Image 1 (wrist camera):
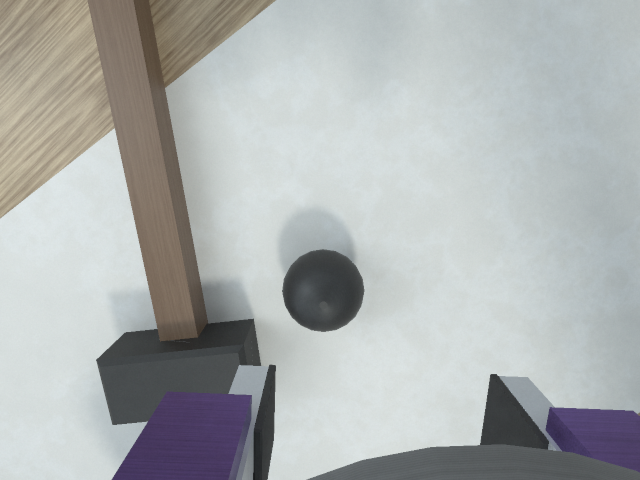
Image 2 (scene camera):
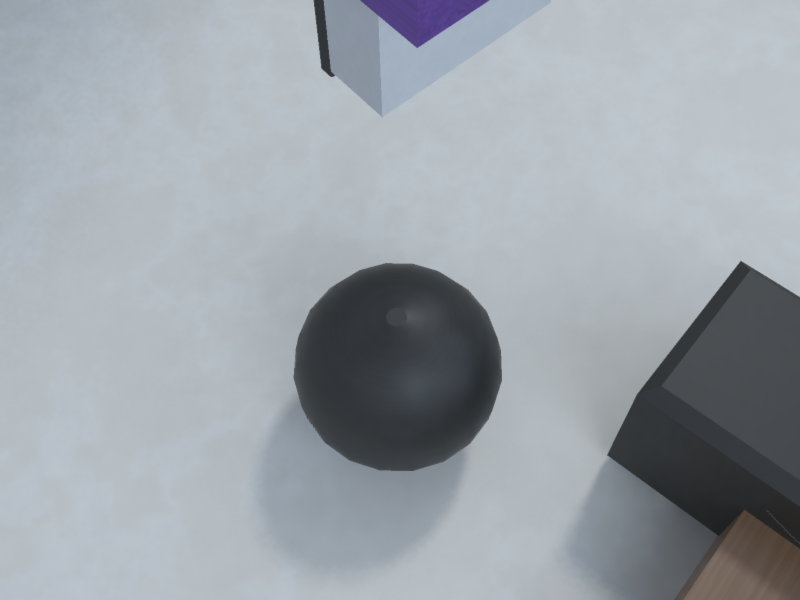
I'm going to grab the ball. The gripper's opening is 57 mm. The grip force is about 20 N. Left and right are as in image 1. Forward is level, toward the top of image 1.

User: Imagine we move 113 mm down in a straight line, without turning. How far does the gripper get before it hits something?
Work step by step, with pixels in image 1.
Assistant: Path of the gripper's tip: (379, 406) to (350, 278)
Height above the table: 142 mm to 29 mm
After 103 mm, a finger hits the ball at (294, 301).
Answer: About 103 mm
